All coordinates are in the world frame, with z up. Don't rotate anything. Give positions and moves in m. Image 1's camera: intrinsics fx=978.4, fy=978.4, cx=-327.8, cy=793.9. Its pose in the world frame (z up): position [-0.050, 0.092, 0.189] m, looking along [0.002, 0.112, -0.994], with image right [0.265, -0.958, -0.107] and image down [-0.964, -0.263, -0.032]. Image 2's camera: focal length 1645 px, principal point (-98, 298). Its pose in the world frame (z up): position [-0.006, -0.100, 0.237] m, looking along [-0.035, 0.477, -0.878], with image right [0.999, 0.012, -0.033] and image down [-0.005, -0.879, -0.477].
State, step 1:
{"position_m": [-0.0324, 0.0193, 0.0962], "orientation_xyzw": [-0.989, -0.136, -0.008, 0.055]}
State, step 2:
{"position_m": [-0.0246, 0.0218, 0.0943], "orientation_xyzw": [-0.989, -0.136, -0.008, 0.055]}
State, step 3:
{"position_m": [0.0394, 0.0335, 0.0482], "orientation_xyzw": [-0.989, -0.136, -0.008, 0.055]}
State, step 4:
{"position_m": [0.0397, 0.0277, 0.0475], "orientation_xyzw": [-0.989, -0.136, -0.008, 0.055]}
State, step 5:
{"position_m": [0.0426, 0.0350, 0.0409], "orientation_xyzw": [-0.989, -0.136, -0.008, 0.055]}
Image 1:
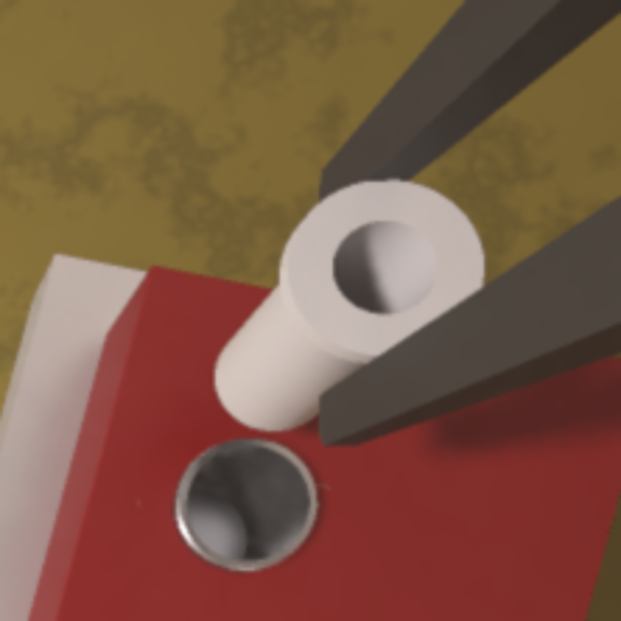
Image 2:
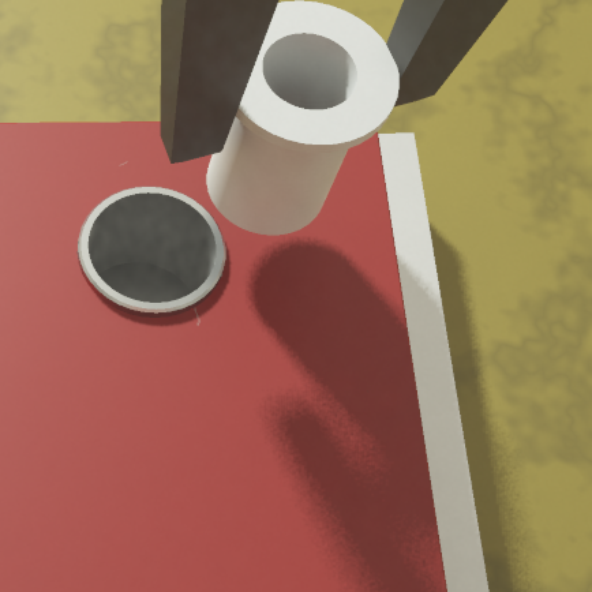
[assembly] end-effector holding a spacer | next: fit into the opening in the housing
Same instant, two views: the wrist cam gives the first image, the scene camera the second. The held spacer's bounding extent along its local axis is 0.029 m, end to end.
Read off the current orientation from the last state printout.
[-0.989, -0.136, -0.008, 0.055]
